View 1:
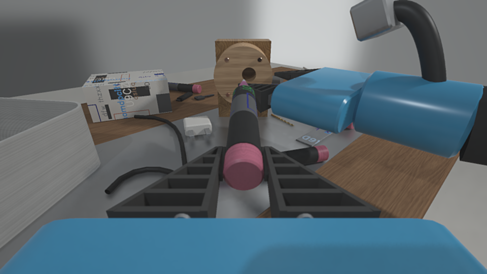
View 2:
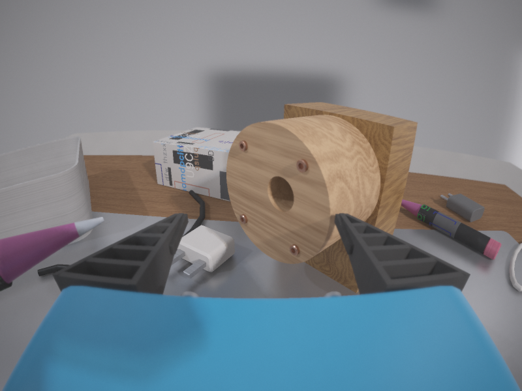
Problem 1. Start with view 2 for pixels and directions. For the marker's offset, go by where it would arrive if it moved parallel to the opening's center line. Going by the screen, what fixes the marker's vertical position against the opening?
Bring it lower

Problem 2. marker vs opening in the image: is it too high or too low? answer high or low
high

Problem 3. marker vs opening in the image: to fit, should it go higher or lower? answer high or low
low

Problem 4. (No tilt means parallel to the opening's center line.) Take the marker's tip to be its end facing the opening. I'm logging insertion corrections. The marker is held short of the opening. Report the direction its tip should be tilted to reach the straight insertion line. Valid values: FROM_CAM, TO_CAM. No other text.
FROM_CAM

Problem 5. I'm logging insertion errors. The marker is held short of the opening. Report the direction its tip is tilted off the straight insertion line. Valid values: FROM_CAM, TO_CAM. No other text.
TO_CAM

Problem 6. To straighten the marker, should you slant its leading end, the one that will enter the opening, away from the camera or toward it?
away

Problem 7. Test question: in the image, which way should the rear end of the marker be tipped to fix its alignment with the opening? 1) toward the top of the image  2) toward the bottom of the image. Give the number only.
1

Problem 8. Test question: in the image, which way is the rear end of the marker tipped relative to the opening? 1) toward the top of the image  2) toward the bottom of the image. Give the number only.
2

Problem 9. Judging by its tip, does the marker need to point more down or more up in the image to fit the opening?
down
